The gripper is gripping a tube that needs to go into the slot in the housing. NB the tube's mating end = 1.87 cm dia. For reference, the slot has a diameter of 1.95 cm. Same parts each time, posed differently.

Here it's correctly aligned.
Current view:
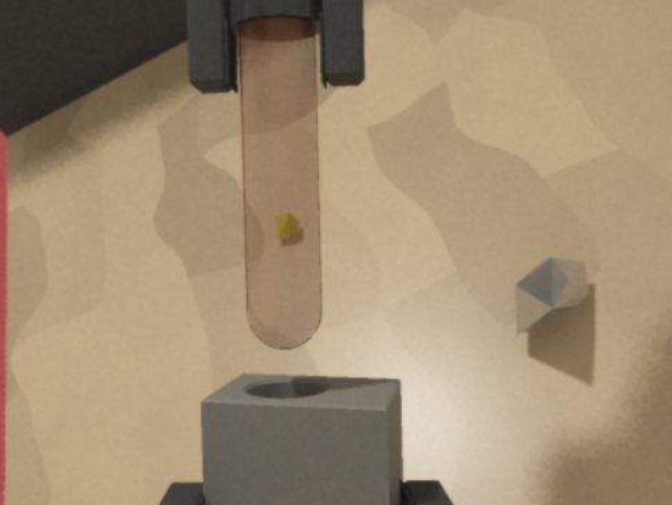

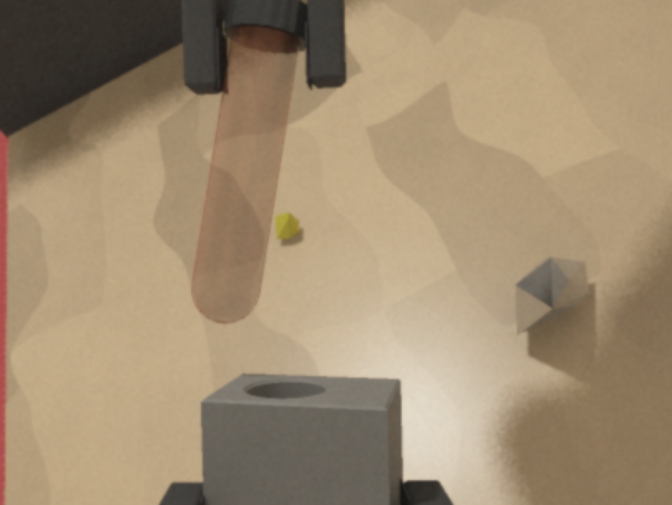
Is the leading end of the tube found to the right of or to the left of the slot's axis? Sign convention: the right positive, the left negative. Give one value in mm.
-16.4

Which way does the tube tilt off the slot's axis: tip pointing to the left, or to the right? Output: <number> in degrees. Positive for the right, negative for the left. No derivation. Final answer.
-11

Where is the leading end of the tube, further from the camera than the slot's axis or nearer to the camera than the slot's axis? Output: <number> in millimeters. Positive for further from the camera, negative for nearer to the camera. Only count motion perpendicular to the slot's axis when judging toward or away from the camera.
17.3

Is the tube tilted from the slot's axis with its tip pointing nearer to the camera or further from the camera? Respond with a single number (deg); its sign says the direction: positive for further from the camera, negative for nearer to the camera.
-2

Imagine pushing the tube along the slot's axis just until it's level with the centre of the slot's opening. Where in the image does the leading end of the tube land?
(221, 375)

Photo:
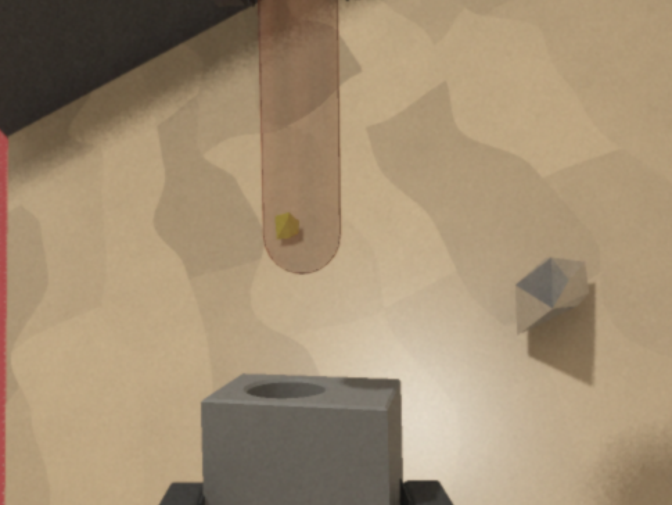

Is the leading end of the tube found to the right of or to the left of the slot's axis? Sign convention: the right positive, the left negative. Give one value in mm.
4.6

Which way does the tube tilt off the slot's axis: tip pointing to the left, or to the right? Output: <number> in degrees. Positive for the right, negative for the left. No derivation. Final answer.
0

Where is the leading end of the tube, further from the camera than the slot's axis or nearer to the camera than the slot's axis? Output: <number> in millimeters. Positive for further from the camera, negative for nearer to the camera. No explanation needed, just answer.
-4.6

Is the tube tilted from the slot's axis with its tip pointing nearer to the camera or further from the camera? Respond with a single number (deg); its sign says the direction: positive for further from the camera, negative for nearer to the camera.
3

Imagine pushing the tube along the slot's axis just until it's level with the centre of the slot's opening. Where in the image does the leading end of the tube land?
(305, 391)

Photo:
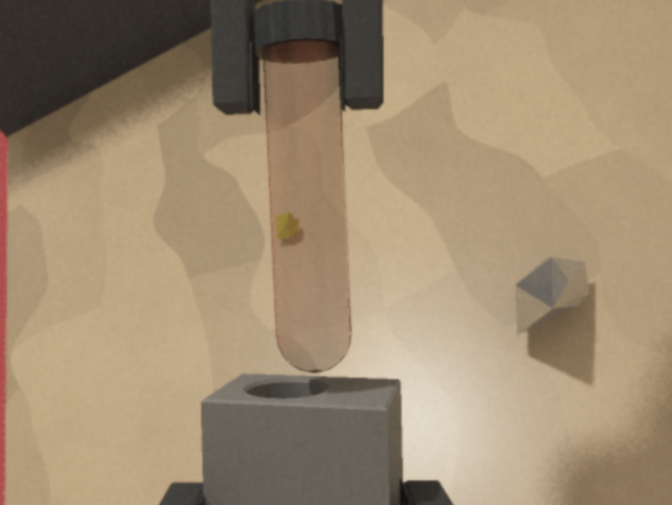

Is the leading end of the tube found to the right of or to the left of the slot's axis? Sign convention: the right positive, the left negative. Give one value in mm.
7.2

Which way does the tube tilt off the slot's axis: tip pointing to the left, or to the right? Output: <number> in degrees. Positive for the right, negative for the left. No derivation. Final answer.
1

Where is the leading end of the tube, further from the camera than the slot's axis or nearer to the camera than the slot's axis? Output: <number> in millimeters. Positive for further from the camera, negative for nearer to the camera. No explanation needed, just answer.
-0.6

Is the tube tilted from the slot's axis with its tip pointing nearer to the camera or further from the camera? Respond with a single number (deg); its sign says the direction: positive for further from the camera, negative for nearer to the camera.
0

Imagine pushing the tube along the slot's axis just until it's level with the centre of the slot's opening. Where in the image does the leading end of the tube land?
(315, 387)

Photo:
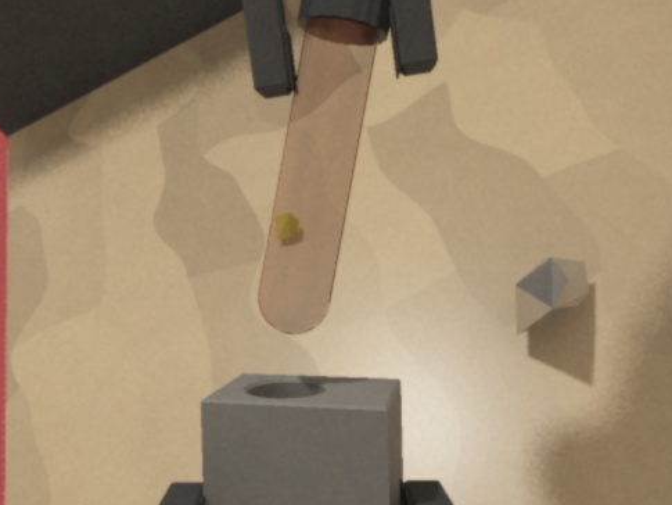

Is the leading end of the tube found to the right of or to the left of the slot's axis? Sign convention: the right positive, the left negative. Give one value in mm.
0.7

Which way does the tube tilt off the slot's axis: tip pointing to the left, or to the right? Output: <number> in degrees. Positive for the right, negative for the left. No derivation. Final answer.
-12

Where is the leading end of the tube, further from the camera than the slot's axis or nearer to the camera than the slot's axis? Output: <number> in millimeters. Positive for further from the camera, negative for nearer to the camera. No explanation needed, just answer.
7.0

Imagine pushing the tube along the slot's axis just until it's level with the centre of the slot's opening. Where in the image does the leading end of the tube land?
(288, 381)

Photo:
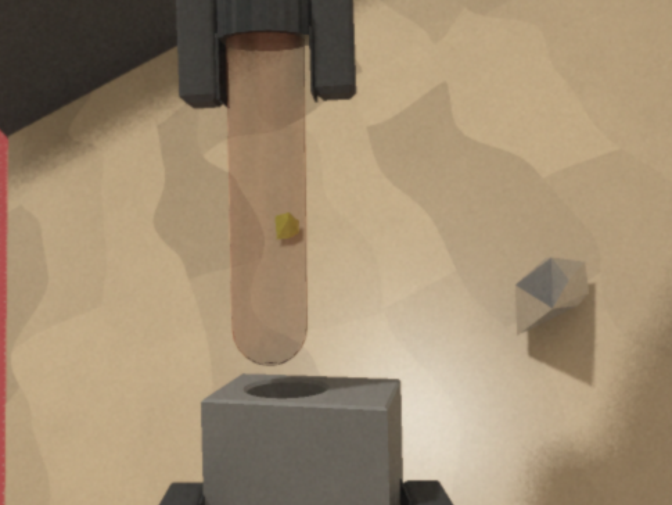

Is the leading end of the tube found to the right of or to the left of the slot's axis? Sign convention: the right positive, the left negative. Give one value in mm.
-3.8

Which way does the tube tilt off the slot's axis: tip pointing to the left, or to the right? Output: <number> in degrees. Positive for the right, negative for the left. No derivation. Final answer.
-1

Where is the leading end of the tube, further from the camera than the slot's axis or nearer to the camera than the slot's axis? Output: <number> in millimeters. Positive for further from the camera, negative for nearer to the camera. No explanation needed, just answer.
0.3

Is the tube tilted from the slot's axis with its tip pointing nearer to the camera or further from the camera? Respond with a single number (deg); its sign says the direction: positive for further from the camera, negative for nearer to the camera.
3

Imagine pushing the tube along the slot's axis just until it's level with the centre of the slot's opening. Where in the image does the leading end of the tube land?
(270, 387)

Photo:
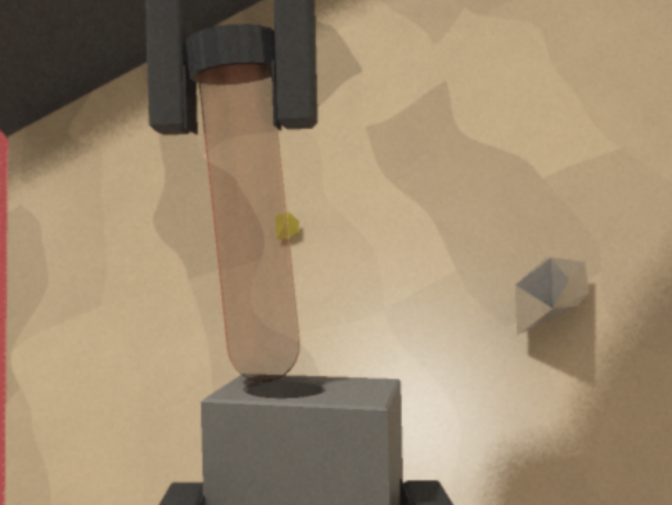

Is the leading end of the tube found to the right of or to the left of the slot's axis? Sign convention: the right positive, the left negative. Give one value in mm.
-4.7

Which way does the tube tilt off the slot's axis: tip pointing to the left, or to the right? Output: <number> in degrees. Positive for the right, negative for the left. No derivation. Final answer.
5

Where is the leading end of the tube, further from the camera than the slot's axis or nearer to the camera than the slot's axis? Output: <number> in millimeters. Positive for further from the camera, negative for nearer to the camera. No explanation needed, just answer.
5.5

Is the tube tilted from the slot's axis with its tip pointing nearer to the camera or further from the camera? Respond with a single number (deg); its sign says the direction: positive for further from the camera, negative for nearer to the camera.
-1

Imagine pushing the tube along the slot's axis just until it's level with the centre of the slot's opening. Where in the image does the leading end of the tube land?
(267, 383)

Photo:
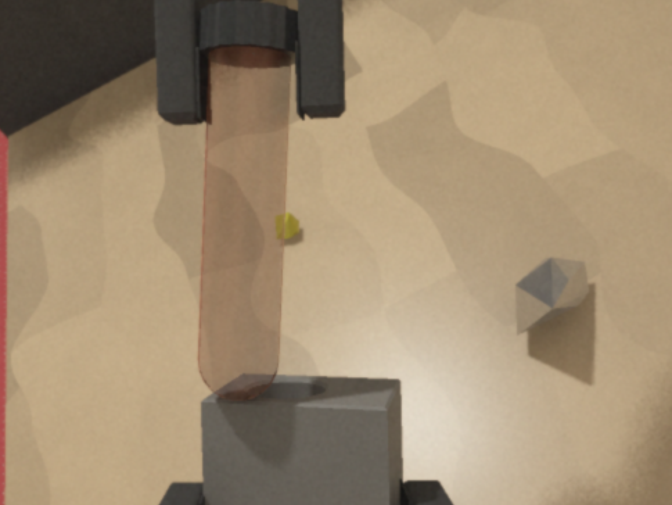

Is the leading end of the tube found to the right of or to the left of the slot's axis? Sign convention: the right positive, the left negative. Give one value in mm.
-11.7

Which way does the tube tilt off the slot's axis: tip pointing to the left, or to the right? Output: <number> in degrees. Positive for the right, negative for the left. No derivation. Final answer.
-4

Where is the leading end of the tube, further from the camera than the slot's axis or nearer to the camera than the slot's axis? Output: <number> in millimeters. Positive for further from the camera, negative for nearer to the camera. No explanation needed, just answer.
-10.5

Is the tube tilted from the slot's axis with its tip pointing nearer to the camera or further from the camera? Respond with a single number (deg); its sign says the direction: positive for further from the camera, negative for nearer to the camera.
1

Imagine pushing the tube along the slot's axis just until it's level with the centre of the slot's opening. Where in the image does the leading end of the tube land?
(237, 400)
